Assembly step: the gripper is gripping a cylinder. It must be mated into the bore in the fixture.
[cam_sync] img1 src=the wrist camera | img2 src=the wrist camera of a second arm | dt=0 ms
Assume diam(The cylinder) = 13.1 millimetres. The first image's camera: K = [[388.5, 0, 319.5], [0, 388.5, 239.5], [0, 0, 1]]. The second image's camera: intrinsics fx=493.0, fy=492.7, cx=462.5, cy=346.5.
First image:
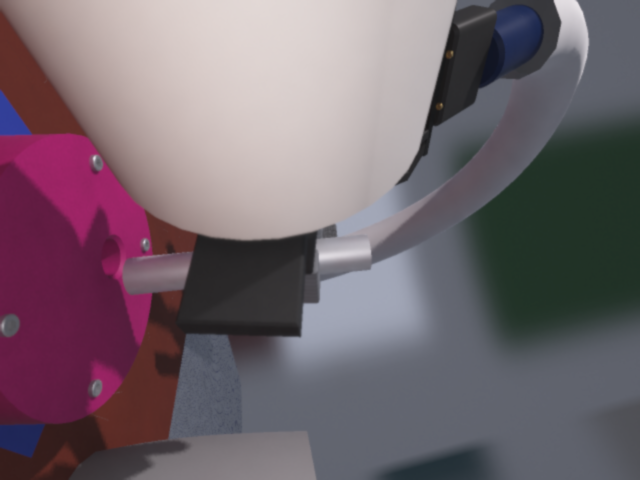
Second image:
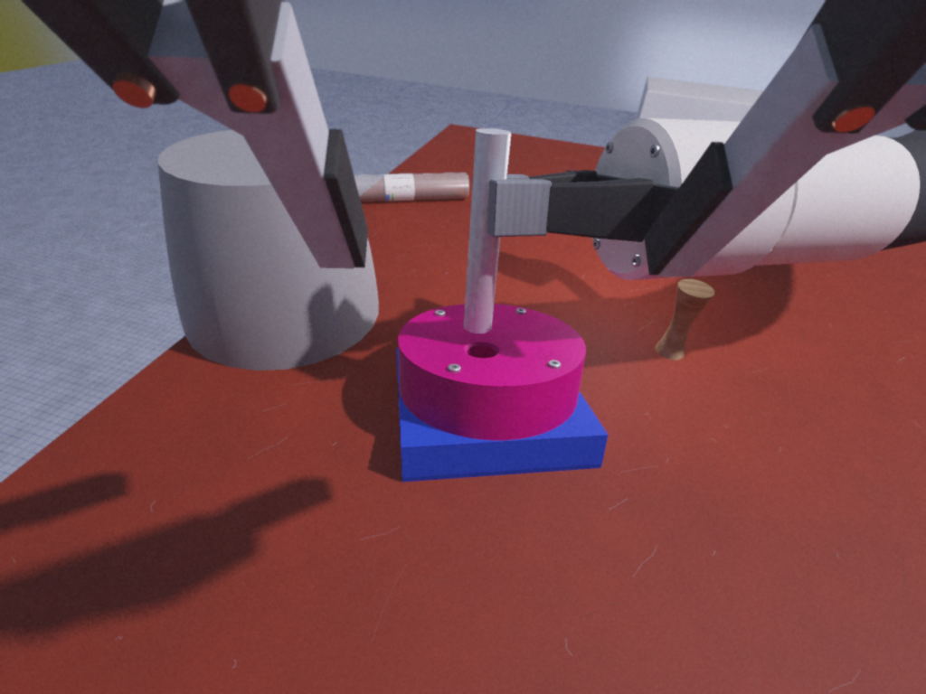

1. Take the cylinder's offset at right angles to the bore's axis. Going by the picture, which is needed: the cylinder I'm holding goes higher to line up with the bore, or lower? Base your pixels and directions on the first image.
higher
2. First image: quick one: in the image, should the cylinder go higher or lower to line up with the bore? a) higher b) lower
a
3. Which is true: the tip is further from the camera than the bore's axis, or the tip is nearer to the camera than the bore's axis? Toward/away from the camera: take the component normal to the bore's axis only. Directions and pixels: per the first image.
Nearer
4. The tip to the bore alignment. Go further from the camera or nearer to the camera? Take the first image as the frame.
Further
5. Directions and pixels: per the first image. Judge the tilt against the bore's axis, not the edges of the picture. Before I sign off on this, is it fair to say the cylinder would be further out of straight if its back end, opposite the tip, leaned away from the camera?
Yes
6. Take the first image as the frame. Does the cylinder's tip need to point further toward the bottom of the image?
No
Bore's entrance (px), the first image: (114, 257)
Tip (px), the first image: (131, 276)
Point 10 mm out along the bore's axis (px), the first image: (141, 256)
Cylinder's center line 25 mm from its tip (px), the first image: (202, 269)
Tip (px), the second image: (477, 326)
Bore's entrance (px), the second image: (481, 349)
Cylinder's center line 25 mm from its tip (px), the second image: (481, 277)
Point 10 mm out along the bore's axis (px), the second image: (482, 330)
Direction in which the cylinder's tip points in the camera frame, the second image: [-0.05, 0.85, 0.53]
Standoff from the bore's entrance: 8.2 mm
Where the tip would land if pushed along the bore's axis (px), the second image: (476, 342)
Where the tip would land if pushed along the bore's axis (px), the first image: (108, 277)
